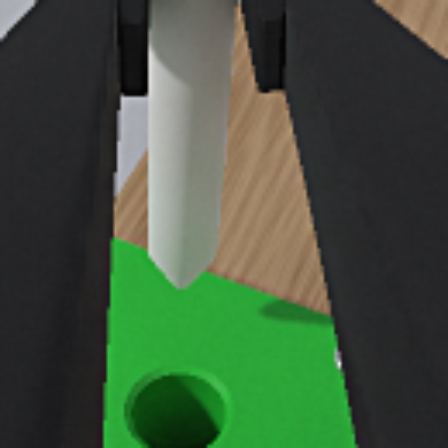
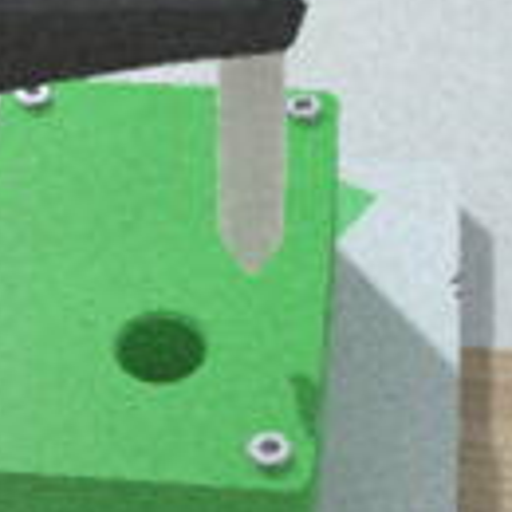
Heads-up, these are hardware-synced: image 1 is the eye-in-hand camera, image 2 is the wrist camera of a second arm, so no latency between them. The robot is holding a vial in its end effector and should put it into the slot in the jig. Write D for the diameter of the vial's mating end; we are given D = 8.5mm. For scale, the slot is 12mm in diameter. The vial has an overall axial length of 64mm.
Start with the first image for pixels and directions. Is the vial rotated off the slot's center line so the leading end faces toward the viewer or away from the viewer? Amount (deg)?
0.1° away
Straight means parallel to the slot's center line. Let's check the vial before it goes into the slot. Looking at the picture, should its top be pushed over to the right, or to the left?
Left
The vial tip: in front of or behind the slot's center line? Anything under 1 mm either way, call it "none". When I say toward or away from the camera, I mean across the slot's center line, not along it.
Behind
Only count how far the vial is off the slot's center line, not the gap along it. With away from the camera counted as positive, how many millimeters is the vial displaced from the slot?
13.0 mm
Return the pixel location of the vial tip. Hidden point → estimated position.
[181, 282]
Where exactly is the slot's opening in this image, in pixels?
[178, 410]
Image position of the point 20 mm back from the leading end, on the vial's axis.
[185, 180]
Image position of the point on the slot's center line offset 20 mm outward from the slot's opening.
[176, 326]
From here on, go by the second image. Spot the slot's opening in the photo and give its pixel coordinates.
[161, 346]
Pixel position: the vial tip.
[251, 269]
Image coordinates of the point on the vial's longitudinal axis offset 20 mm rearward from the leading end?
[251, 160]
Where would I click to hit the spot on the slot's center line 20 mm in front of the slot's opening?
[156, 239]
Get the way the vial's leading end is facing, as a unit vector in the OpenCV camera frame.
[0.03, 0.78, 0.63]
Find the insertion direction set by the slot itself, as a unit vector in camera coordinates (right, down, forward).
[0.04, 0.80, 0.60]
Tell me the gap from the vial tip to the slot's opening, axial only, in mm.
10.3
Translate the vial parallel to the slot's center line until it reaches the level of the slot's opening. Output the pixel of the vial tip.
[252, 323]
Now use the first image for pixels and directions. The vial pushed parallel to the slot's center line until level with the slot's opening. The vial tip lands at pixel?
[181, 326]
